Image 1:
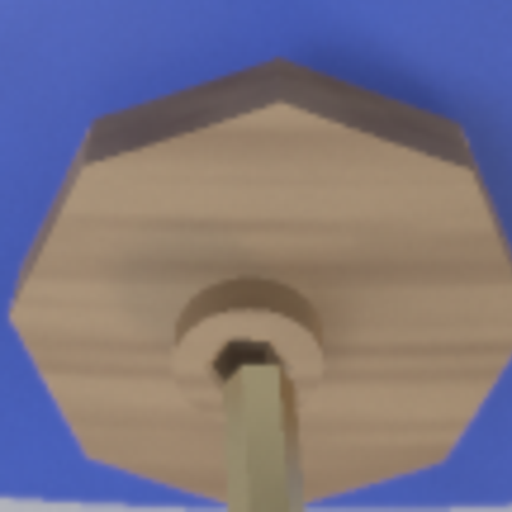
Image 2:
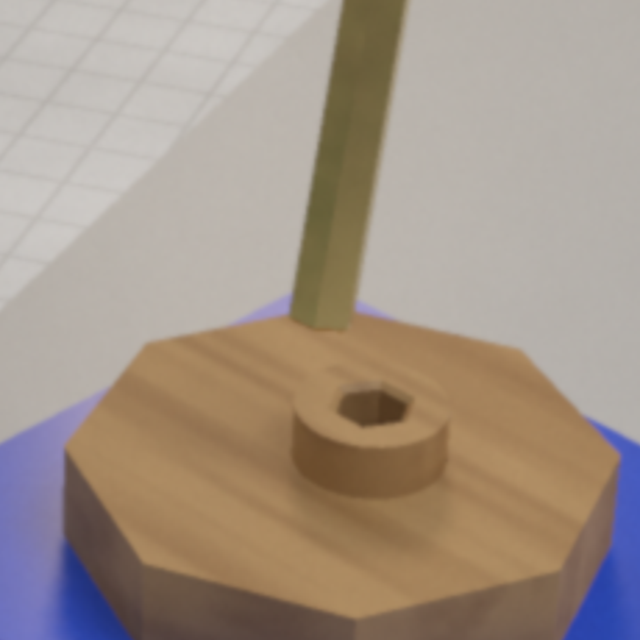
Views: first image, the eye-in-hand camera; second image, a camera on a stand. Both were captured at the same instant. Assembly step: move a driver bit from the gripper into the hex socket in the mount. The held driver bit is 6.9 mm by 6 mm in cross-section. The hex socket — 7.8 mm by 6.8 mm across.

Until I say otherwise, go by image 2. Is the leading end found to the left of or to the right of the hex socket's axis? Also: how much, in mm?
Left, 5.5 mm
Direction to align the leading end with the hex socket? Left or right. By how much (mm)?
Right, 5.5 mm
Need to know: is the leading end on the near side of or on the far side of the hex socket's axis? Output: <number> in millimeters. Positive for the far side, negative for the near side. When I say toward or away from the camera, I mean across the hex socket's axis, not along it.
-5.0
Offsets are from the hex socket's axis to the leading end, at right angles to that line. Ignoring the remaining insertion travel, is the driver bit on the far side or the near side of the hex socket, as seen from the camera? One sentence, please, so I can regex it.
It is on the near side.
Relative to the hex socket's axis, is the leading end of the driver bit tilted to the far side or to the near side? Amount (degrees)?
Near side, 13.0°
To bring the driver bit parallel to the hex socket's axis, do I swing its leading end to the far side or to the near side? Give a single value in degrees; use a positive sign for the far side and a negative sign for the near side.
+13.0
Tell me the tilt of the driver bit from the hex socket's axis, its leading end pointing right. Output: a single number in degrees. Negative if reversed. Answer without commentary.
-6.6
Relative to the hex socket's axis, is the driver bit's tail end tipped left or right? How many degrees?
Right, 6.6°
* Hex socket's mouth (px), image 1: [248, 368]
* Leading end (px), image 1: [258, 381]
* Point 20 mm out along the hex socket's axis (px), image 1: [246, 484]
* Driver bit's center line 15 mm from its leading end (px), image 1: [266, 501]
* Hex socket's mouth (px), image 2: [372, 403]
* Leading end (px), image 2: [320, 322]
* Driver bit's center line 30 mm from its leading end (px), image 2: [371, 27]
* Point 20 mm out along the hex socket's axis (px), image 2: [381, 231]
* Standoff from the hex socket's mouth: 12.4 mm
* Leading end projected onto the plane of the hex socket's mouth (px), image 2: [315, 427]
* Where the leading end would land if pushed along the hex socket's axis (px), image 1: [259, 313]
